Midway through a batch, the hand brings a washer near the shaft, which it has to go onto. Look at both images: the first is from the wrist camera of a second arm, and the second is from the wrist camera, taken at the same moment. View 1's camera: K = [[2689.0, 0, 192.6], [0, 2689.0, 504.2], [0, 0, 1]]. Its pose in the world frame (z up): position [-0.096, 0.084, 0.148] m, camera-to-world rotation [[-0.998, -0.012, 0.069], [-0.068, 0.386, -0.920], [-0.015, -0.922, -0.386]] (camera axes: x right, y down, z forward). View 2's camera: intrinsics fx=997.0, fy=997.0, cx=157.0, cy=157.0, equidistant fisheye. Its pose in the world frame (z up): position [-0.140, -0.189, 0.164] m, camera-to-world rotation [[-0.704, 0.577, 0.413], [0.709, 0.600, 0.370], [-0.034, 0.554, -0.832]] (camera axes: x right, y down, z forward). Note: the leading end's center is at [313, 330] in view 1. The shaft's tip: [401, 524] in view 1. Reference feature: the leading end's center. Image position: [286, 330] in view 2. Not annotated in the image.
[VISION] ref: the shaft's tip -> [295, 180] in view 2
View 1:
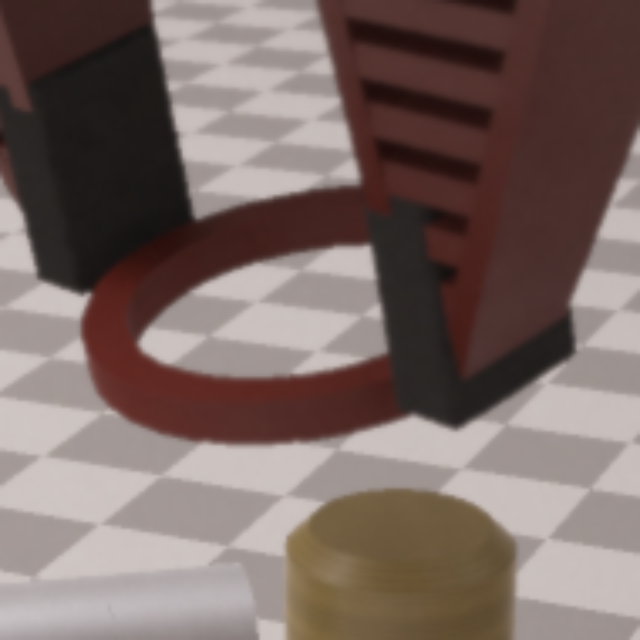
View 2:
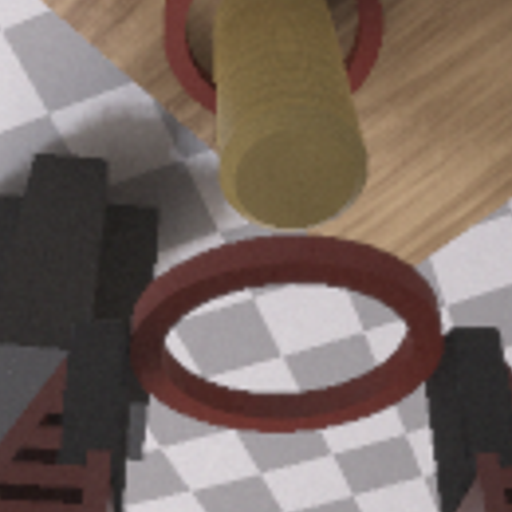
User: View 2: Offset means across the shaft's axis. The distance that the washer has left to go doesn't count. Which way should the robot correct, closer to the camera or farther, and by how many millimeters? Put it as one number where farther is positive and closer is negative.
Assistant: -8.1 mm

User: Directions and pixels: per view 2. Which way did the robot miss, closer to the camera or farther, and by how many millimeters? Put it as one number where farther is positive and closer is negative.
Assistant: +8.1 mm

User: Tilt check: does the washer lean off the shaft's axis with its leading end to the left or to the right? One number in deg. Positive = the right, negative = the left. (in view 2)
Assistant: +2.4

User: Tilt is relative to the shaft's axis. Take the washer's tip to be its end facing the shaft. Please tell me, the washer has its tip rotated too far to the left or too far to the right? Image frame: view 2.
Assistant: Too far to the right.

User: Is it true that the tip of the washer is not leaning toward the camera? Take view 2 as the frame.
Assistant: No
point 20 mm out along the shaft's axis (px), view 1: [404, 300]
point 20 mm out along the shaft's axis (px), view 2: [308, 282]
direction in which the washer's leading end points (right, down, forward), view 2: [0.04, -0.72, 0.69]
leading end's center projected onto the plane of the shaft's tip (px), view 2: [276, 232]
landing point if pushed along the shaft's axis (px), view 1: [313, 545]
